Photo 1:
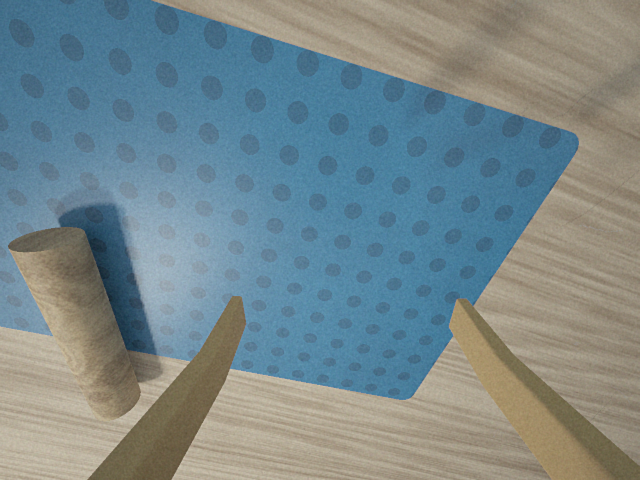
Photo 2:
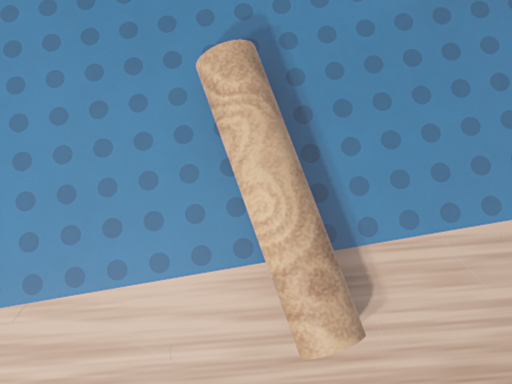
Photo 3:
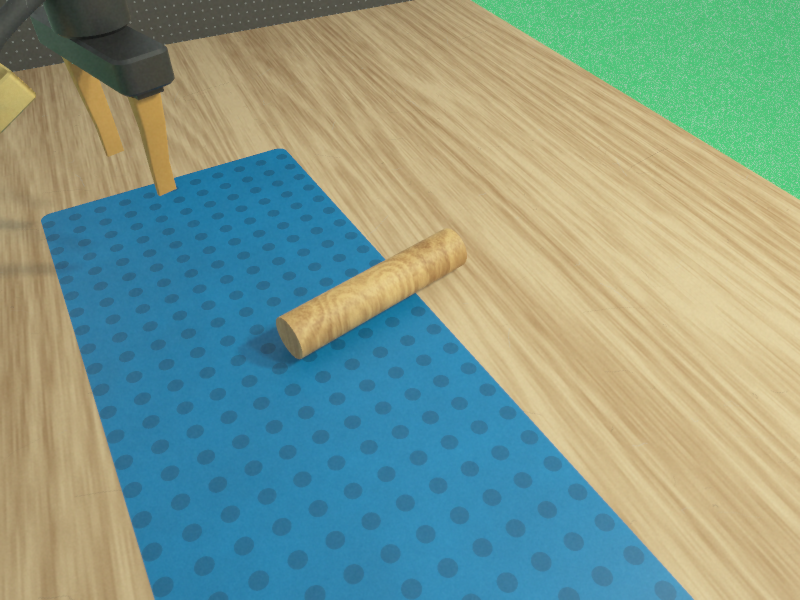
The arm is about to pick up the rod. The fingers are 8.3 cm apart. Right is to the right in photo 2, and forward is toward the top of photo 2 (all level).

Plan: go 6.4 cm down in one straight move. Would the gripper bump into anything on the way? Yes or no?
No
